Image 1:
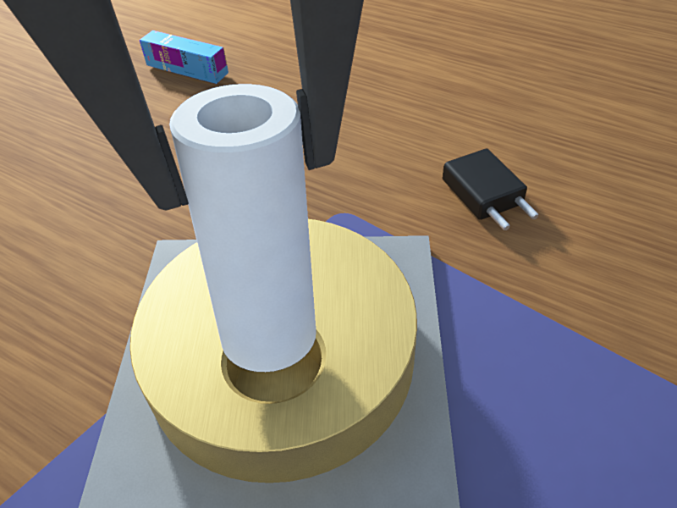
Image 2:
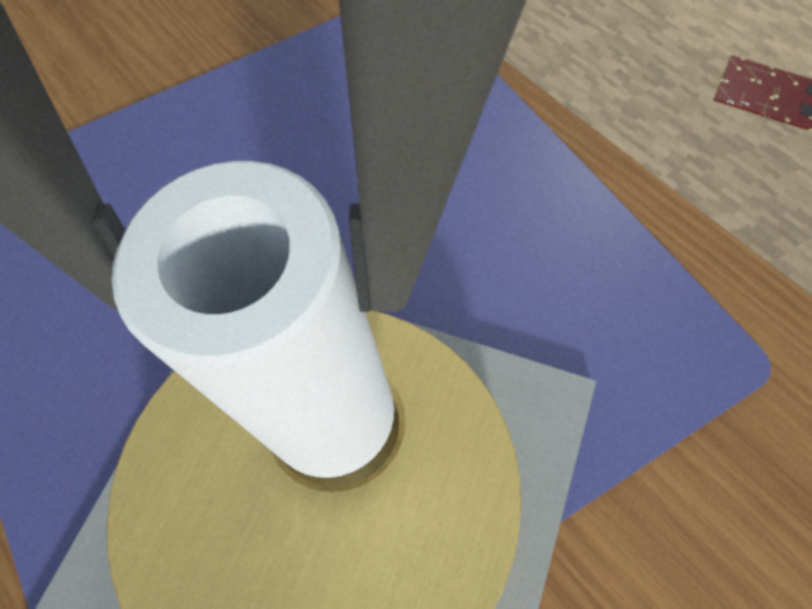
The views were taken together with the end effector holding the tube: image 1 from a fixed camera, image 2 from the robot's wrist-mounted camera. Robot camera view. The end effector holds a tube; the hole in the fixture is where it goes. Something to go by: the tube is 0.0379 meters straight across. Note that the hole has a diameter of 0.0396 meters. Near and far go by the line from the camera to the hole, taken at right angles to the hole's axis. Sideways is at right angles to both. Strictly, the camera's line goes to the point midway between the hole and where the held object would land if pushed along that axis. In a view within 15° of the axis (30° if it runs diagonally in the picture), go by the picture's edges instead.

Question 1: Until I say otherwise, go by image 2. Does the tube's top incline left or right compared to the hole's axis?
Left

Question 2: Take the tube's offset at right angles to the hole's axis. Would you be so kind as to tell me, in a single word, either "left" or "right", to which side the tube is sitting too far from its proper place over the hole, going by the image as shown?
left

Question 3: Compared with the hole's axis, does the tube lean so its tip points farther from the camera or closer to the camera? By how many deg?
Farther, 3.0°

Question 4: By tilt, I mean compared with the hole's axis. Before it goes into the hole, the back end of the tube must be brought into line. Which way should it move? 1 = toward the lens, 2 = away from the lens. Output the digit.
2

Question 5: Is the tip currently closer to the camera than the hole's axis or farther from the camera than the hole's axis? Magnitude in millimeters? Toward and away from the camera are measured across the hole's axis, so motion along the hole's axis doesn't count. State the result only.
Closer, 1.5 mm

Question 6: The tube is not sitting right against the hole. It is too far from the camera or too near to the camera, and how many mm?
Too near to the camera, by 1.5 mm.

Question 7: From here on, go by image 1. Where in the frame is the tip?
x=268, y=333

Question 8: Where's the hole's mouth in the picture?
x=273, y=356

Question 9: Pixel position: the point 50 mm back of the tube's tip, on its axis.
x=254, y=238

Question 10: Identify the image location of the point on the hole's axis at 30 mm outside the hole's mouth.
x=264, y=312

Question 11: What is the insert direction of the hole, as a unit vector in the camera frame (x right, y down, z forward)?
[0.04, 0.68, 0.73]

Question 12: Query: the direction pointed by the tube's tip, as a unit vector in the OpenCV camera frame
[0.02, 0.74, 0.67]

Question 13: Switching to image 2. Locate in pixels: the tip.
x=329, y=411

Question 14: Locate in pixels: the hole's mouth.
x=336, y=422

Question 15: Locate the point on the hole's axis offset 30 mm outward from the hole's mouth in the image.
x=323, y=386

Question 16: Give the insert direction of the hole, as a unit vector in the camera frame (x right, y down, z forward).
[0.03, 0.48, 0.88]

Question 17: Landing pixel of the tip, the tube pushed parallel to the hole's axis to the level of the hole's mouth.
x=335, y=427

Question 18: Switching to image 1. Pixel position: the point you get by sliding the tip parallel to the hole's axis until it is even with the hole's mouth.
x=272, y=353
